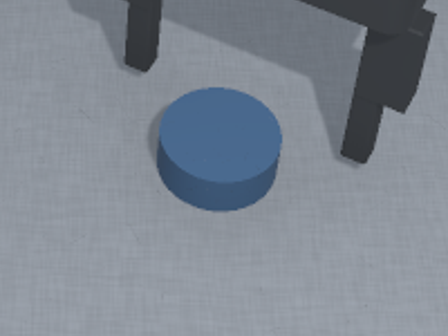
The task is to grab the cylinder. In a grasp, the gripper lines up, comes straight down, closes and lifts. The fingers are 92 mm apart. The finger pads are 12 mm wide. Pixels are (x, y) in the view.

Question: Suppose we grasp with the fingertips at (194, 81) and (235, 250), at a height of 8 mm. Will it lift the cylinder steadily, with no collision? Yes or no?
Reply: Yes
